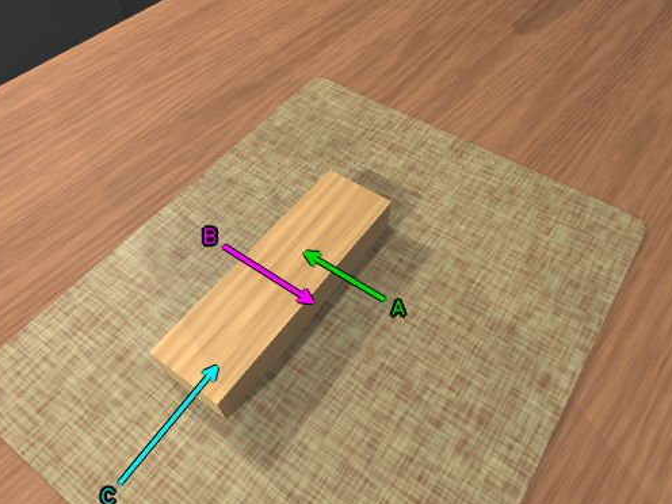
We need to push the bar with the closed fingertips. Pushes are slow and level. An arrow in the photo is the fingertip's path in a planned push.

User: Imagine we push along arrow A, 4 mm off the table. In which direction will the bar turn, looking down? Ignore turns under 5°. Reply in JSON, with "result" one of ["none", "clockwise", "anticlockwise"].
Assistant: {"result": "anticlockwise"}
